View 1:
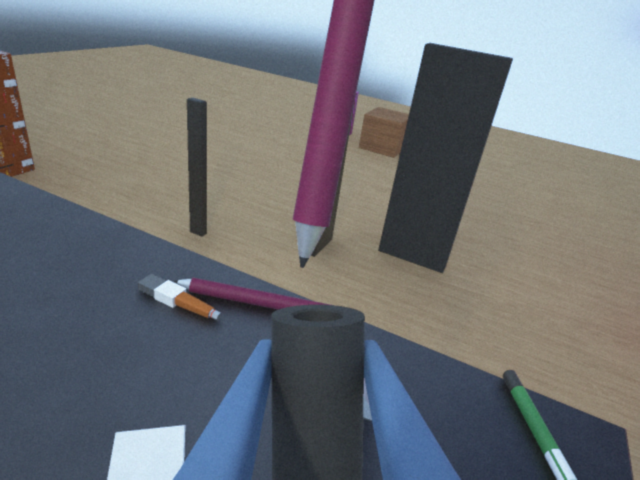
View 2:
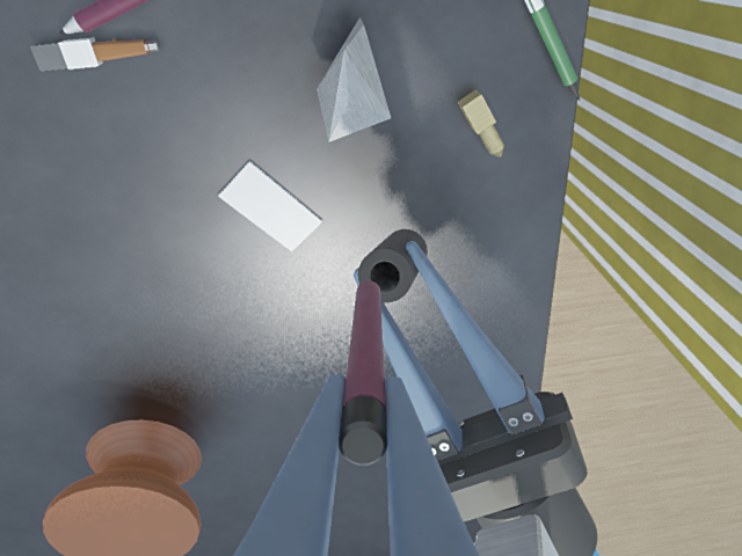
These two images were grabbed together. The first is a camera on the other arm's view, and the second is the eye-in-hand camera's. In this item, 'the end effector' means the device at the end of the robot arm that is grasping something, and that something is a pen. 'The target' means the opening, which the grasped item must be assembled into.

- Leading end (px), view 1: (302, 267)
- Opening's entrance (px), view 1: (318, 314)
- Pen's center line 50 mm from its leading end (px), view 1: (335, 94)
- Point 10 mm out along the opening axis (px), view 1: (318, 280)
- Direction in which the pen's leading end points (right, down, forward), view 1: [-0.19, 0.97, 0.18]
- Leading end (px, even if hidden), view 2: (368, 284)
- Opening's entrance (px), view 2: (384, 276)
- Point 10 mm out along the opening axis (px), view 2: (380, 281)
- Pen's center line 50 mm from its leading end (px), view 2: (367, 318)
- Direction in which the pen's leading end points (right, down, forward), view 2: [0.00, -0.25, 0.97]
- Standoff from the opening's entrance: 13.7 mm
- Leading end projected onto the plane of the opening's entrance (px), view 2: (374, 277)
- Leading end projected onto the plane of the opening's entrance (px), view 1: (301, 313)

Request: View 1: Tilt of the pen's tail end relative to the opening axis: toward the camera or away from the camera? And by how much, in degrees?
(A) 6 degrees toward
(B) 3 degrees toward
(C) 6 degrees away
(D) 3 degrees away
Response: A

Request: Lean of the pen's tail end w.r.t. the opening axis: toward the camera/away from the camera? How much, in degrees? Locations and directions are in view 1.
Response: Toward, 6 degrees

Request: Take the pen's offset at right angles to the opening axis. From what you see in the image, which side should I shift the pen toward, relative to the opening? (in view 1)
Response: The right

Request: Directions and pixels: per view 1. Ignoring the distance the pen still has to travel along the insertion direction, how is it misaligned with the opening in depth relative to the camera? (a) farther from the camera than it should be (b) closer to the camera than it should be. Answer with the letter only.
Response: a

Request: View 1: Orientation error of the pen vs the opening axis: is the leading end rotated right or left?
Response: Left

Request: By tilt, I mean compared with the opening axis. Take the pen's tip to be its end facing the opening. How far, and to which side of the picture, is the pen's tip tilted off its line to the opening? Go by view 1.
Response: 11° to the left

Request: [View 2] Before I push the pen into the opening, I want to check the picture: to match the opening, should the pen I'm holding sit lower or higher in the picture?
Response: higher
